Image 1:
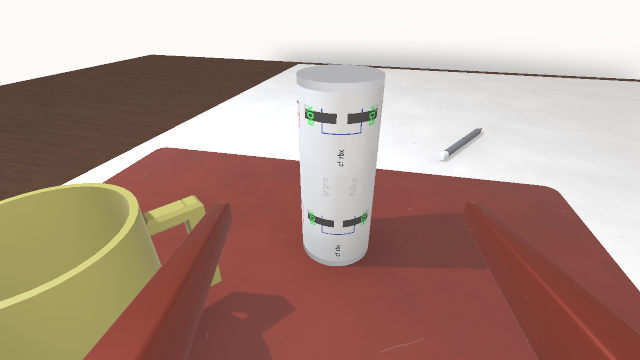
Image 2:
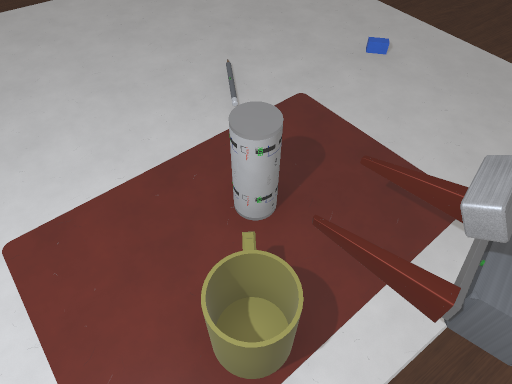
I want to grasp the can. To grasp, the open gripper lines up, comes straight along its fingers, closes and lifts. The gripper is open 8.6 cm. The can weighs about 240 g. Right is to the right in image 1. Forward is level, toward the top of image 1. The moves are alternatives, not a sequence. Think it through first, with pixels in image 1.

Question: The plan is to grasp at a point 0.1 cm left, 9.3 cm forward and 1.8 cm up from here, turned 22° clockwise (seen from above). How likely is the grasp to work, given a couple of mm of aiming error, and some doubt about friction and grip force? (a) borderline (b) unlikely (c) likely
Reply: Open fingertips: (272, 87) and (408, 101)
Their height above the table: 12.3 cm
Way in: clear.
The fingers overlap it by 2.0 cm from their tips.
Width at the pads: 5.0 cm
Once gripped, the pads press on it about 15° from head-on.
Weight: about 240 g
Center of mass: (337, 170)
The pads can hold that.
Answer: c

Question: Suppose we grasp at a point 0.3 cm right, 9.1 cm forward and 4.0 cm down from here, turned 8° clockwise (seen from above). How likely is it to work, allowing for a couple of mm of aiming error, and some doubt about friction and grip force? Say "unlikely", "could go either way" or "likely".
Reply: Open fingertips: (278, 174) and (402, 183)
Their height above the table: 6.5 cm
Way in: clear.
The fingers overlap it by 1.9 cm from their tips.
Width at the pads: 5.0 cm
Once gripped, the pads press on it about 20° from head-on.
Weight: about 240 g
Center of mass: (337, 170)
The pads can hold that.
Answer: likely

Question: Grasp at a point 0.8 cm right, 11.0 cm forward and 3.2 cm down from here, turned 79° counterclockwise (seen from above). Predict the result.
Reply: Open fingertips: (337, 186) and (351, 133)
Their height above the table: 7.3 cm
Way in: clear.
The fingers overlap it by 2.3 cm from their tips.
Width at the pads: 5.1 cm
Once gripped, the pads press on it about 10° from head-on.
Weight: about 240 g
Center of mass: (337, 170)
The pads can hold that.
Answer: It's held firmly, and lifts cleanly.

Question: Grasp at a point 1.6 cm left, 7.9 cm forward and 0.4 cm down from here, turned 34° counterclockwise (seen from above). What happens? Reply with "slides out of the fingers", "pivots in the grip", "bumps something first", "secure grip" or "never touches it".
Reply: Open fingertips: (241, 154) and (365, 122)
Their height above the table: 10.1 cm
Way in: a finger hits the can at (379, 133).
Answer: bumps something first

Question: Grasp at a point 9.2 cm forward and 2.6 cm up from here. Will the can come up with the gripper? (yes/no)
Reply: Open fingertips: (264, 81) and (410, 80)
Their height above the table: 13.1 cm
Way in: clear.
The fingers overlap it by 2.0 cm from their tips.
Width at the pads: 5.0 cm
Once gripped, the pads press on it about 15° from head-on.
Weight: about 240 g
Center of mass: (337, 170)
The pads can hold that.
Answer: yes
